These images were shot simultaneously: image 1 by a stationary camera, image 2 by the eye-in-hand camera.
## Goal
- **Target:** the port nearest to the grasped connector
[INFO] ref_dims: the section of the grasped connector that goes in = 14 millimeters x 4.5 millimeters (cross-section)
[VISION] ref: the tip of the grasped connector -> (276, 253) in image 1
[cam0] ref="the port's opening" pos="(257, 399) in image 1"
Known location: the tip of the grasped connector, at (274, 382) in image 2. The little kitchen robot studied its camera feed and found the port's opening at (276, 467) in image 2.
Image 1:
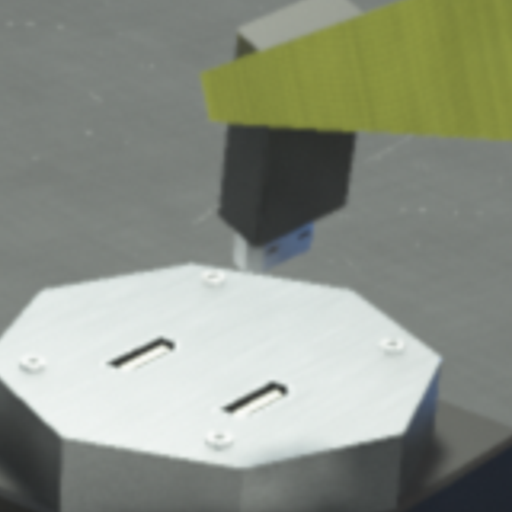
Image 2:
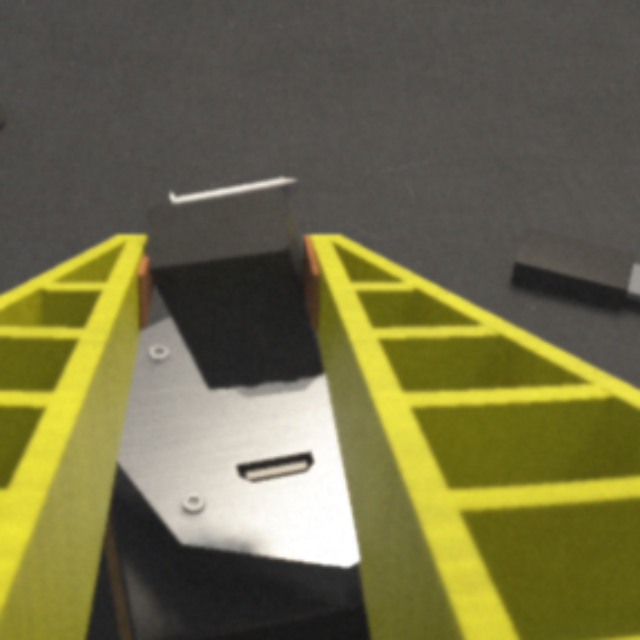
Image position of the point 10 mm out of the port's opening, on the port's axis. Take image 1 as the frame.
(261, 343)

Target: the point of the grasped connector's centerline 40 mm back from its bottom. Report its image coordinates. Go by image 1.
(301, 56)

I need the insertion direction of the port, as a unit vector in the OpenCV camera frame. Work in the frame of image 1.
[-0.10, 0.90, 0.43]

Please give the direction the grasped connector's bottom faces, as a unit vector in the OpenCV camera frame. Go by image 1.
[-0.15, 0.70, 0.70]

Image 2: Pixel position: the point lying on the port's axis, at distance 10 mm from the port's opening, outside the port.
(277, 433)

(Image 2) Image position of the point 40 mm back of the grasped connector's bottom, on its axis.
(224, 251)

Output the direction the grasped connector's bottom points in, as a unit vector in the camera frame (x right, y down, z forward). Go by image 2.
[0.20, 0.64, 0.74]

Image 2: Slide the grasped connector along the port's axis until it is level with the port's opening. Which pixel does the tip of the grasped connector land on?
(272, 482)

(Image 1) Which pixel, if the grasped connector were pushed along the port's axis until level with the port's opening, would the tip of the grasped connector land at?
(267, 408)

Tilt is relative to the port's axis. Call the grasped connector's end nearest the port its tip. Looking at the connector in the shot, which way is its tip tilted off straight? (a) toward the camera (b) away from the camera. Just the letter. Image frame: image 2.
b

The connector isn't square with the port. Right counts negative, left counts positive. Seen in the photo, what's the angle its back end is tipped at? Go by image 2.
10°

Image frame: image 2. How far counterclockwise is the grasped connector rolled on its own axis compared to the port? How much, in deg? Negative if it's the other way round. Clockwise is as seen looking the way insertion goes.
-12

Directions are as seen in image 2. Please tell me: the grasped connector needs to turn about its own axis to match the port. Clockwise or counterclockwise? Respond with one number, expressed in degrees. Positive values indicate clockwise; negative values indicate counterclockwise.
-12

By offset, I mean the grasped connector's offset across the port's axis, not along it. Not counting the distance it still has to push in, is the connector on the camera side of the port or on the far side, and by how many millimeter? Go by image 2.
On the camera side, 3 mm.

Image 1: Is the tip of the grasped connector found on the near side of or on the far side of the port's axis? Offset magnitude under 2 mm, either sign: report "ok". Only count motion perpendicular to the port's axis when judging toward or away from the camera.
near side

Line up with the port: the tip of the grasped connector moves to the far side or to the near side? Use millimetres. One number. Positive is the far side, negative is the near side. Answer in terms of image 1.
+3
